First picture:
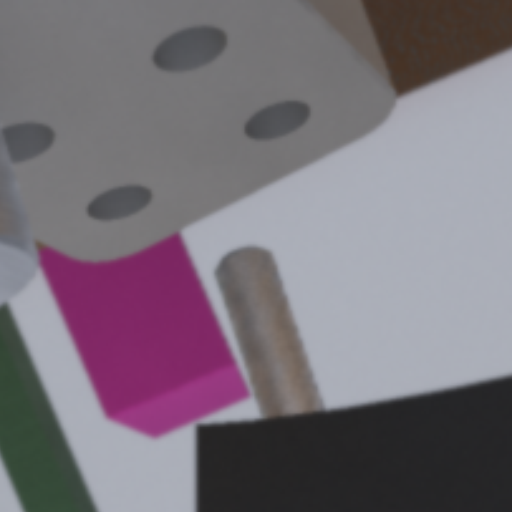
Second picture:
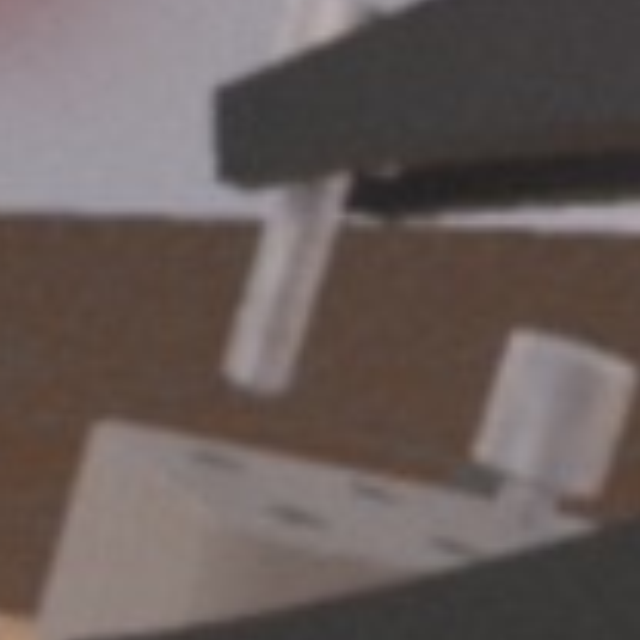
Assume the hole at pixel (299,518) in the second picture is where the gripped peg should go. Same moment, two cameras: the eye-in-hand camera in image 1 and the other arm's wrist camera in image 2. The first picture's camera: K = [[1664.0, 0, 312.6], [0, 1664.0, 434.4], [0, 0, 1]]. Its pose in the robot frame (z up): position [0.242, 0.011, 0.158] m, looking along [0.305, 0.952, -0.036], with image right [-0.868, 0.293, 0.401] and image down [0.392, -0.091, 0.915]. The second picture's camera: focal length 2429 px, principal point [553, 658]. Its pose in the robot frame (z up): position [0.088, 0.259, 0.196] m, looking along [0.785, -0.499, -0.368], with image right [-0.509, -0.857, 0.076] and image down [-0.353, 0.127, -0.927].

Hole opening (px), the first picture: [277, 120]
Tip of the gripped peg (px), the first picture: [241, 257]
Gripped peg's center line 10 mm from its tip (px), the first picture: [271, 347]
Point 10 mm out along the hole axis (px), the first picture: [309, 210]
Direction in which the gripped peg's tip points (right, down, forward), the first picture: [-0.30, -0.90, 0.30]
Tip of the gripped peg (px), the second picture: [252, 388]
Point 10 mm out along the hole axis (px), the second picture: [330, 417]
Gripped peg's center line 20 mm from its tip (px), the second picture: [313, 184]
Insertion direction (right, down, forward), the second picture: [-0.31, 0.93, 0.21]
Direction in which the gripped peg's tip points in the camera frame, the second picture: [-0.31, 0.93, 0.21]
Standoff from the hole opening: 9.4 mm
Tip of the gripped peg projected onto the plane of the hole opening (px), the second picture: [223, 482]
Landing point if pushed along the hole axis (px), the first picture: [214, 174]
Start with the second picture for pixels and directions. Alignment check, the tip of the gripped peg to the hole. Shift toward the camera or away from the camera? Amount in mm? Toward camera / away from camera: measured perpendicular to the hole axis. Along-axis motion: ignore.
6.2 mm toward
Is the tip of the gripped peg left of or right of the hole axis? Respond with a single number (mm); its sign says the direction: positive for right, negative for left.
-7.7
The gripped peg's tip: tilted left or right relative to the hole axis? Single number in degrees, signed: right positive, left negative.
0
